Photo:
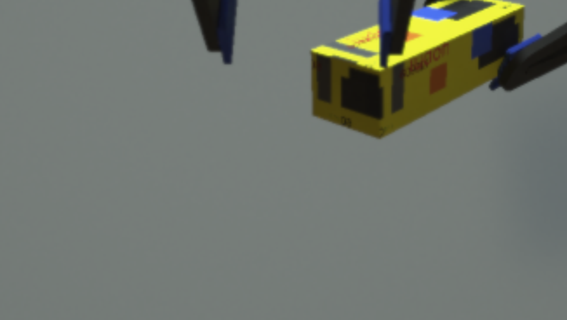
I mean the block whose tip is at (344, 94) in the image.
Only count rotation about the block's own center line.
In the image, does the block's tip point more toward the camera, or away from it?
toward

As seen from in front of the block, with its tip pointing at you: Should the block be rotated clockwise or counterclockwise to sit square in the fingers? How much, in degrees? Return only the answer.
clockwise, 29°
